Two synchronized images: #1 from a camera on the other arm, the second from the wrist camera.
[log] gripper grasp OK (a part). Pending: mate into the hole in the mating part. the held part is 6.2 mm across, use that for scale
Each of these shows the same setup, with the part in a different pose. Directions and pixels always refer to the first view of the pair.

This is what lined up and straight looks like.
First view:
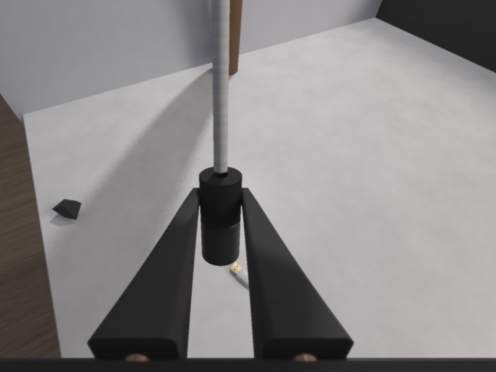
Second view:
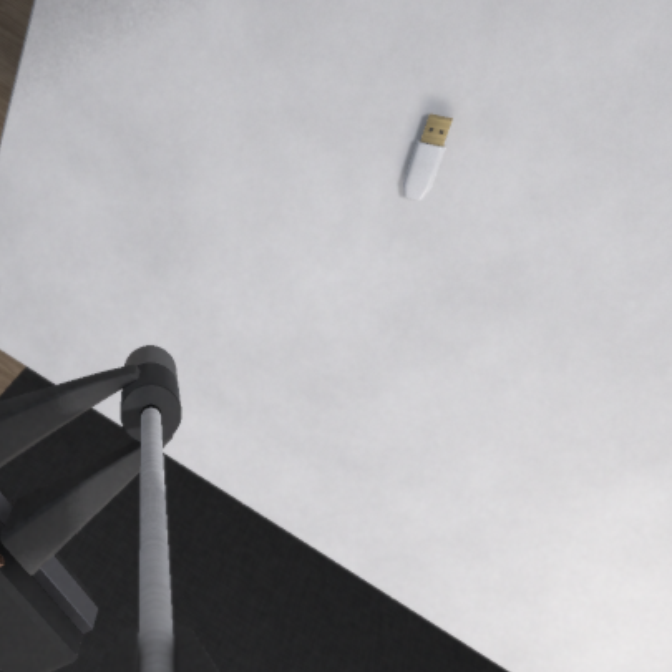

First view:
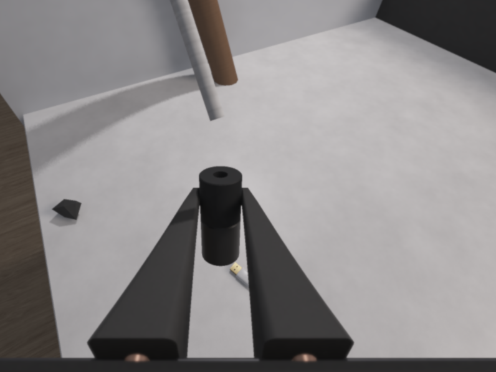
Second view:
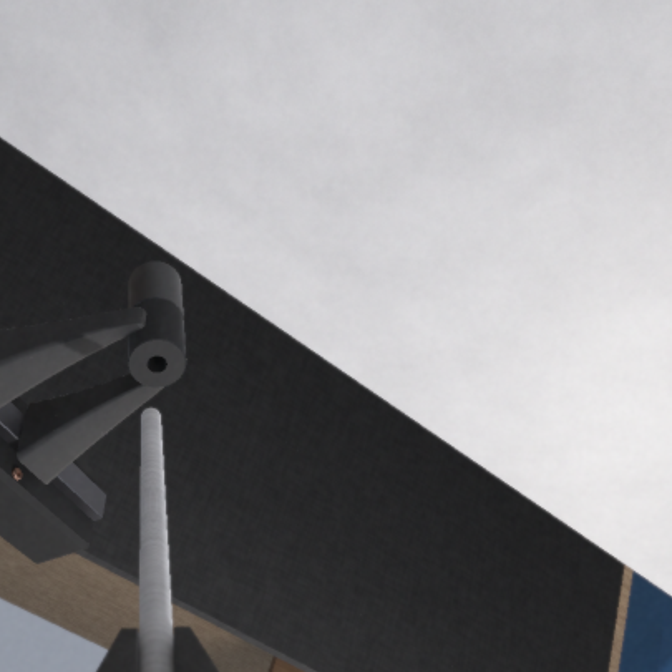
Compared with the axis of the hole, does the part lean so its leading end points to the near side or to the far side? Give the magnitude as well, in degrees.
Near side, 12.0 degrees
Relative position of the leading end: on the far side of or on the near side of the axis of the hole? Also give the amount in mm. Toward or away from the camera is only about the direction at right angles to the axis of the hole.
Near side, 2.0 mm
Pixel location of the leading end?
(217, 118)
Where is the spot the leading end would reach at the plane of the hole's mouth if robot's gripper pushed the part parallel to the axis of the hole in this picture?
(217, 176)

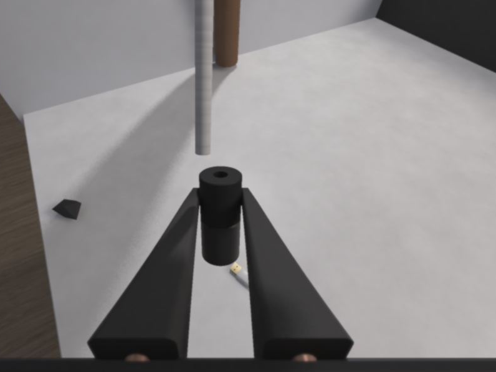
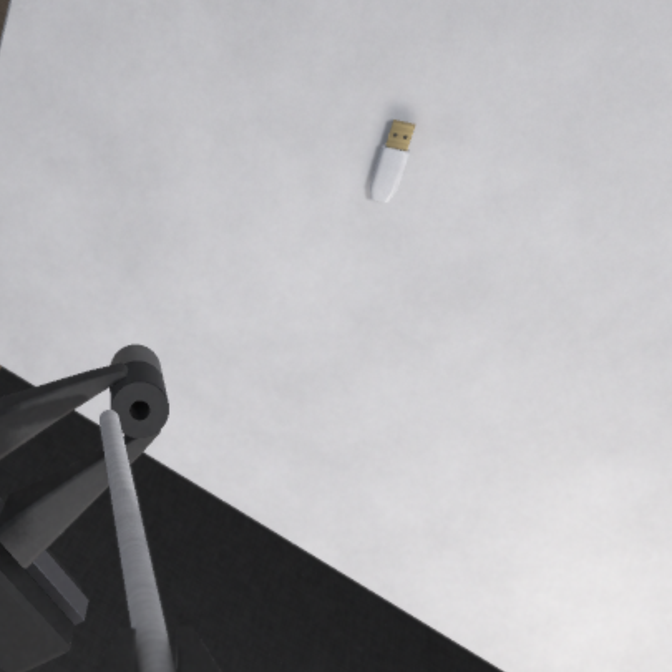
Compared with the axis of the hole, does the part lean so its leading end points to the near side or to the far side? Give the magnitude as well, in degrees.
Near side, 3.0 degrees
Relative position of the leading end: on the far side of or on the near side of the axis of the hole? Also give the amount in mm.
Near side, 7.2 mm
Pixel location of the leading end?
(202, 153)
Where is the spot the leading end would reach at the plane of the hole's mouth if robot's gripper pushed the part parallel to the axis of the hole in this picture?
(203, 182)

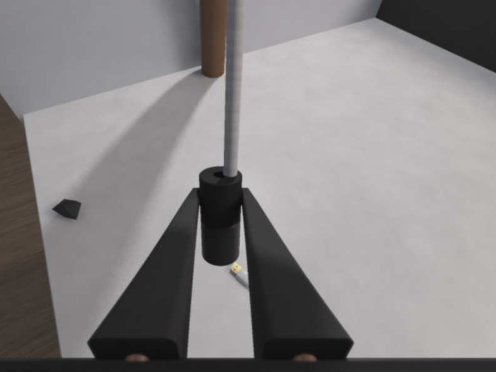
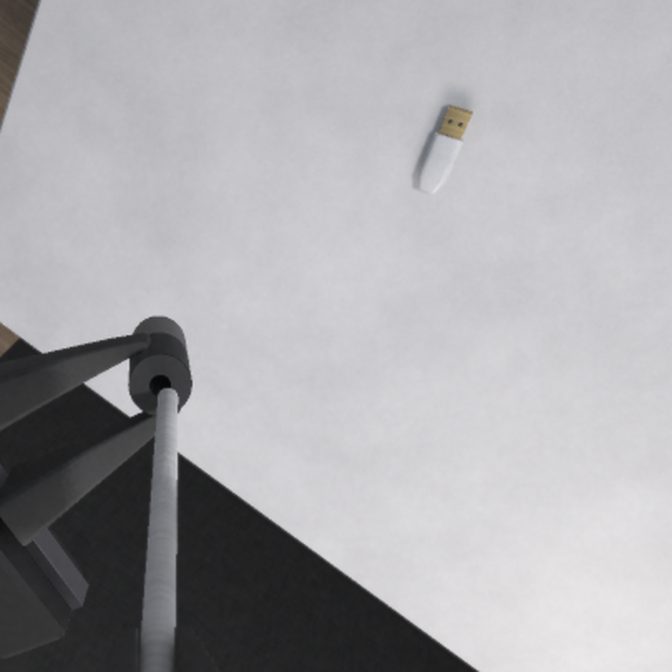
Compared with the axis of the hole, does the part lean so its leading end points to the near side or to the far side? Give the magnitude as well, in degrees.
Far side, 3.1 degrees
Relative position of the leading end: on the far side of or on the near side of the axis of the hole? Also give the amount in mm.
Far side, 0.4 mm
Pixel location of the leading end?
(230, 173)
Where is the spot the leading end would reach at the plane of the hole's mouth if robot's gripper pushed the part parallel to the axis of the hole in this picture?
(230, 174)
